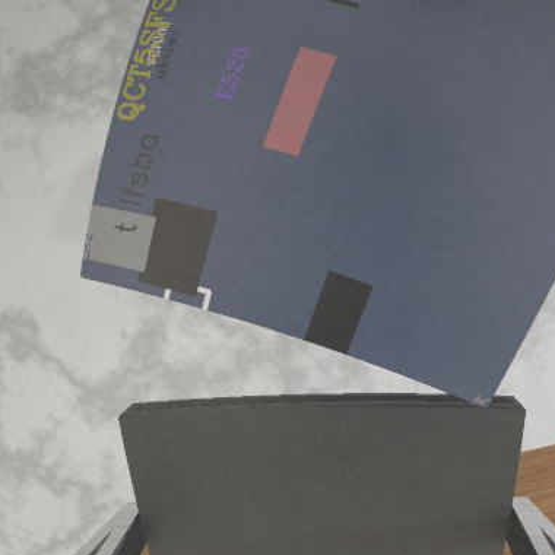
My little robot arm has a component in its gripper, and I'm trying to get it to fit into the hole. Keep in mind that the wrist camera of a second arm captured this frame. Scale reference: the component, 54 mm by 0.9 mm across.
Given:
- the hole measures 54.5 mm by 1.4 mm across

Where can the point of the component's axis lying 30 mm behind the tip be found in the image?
(369, 91)
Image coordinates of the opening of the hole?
(318, 398)
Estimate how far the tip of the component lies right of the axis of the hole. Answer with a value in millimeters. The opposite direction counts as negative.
-4.5
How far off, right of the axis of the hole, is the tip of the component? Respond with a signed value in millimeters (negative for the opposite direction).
-4.5
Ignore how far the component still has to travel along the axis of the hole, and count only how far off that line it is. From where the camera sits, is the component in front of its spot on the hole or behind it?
in front
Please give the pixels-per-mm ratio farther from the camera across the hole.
2.2
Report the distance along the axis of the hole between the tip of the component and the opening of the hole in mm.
11.3 mm
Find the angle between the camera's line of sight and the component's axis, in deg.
70 degrees
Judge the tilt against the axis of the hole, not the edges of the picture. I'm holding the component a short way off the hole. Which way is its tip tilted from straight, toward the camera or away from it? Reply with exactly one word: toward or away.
away
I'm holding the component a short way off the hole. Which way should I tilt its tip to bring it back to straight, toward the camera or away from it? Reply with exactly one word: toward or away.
toward
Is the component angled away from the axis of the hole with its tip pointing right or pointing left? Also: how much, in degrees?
Left, 20 degrees
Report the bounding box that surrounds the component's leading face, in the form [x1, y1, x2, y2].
[88, 278, 476, 405]
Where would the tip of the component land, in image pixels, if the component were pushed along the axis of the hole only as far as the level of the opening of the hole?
(285, 419)
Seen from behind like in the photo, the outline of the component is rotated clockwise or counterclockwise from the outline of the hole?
clockwise
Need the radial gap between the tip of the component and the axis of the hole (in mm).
9.1 mm
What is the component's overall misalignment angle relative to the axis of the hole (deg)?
22 degrees
